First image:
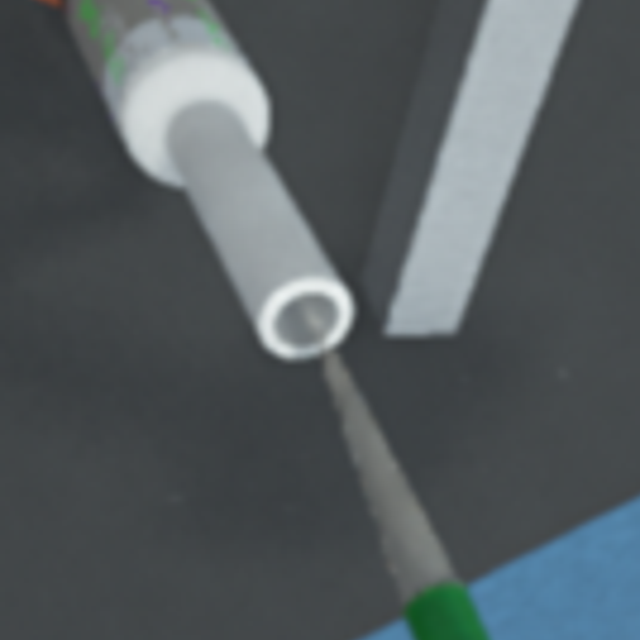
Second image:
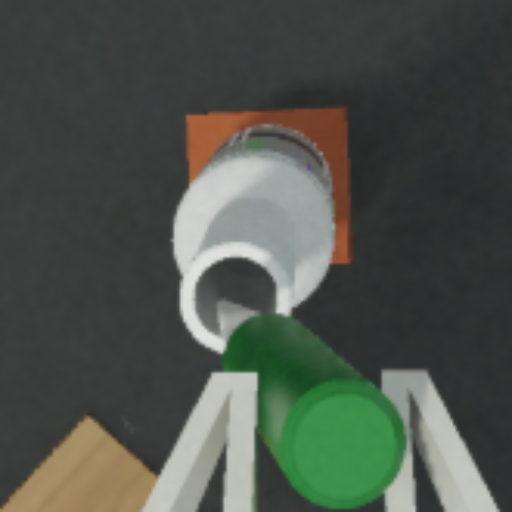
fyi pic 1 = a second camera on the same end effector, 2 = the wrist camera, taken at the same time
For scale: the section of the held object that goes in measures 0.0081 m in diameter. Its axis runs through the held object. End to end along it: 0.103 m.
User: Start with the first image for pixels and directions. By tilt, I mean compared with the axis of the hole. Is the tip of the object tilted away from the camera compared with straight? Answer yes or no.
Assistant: no
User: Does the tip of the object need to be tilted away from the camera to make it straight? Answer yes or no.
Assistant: yes
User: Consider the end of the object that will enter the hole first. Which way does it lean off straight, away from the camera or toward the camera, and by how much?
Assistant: Toward the camera, 8°
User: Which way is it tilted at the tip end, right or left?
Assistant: right
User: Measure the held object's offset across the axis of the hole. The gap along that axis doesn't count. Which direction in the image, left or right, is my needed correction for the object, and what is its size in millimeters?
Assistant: Left, 0.9 mm
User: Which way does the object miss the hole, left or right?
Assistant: right
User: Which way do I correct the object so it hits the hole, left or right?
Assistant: left
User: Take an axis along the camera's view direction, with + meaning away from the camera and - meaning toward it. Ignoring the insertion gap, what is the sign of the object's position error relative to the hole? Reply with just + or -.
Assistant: -
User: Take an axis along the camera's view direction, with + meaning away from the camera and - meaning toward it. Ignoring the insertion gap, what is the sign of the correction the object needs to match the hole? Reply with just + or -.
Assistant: +
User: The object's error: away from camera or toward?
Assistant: Toward the camera.
